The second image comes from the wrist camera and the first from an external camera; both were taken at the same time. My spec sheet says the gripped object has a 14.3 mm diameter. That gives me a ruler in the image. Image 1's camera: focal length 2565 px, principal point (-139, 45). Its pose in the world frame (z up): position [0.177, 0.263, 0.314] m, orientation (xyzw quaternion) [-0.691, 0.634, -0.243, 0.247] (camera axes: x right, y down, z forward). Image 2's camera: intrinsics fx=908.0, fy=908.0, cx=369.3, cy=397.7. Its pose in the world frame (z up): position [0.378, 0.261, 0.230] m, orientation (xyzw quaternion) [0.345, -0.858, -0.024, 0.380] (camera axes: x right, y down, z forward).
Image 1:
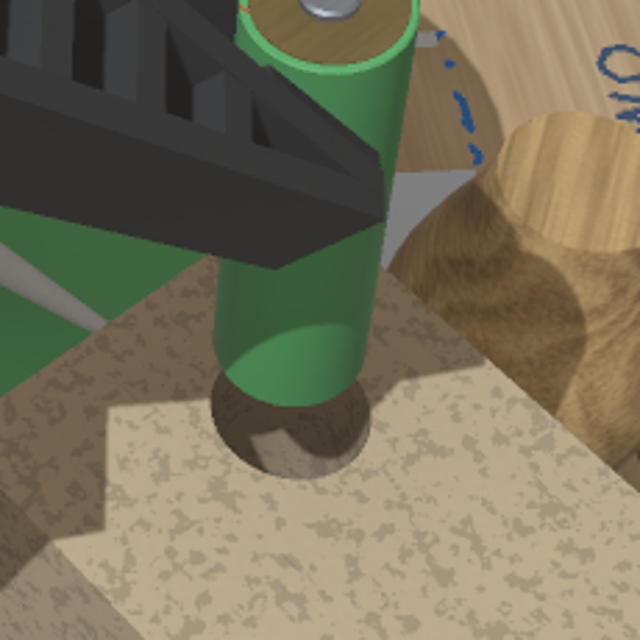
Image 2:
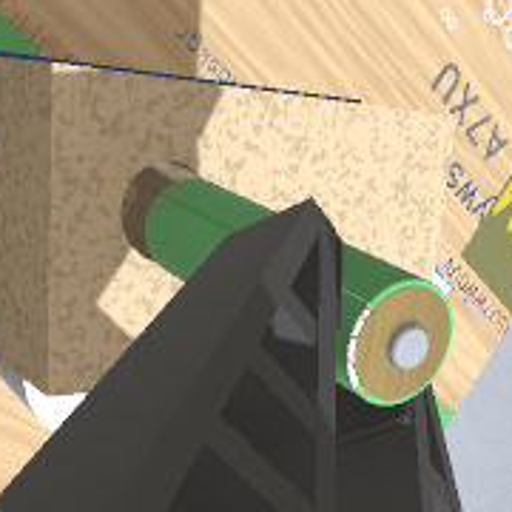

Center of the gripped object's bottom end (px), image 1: (289, 343)
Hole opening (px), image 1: (290, 409)
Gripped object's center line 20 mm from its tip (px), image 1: (303, 220)
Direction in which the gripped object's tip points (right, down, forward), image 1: [0.06, 0.63, 0.77]
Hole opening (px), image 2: (168, 213)
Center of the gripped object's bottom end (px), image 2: (190, 227)
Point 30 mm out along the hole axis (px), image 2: (278, 249)
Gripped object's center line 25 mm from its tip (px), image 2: (280, 276)
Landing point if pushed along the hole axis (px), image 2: (158, 216)
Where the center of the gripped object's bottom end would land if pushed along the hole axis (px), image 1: (273, 400)
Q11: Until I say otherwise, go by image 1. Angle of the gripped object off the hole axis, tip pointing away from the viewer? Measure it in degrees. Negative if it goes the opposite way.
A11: 3
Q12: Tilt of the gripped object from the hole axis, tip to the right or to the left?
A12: Right
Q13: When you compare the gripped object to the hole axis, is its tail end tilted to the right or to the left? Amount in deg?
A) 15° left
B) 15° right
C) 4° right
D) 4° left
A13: D
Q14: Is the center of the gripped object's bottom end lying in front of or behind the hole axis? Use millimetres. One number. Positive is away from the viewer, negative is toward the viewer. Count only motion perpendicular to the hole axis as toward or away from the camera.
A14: 0.5
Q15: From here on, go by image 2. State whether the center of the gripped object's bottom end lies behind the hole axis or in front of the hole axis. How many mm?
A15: In front, 1.5 mm
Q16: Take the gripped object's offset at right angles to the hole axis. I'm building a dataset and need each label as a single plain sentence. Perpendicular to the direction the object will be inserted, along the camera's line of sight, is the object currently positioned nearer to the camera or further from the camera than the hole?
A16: It is positioned nearer to the camera.
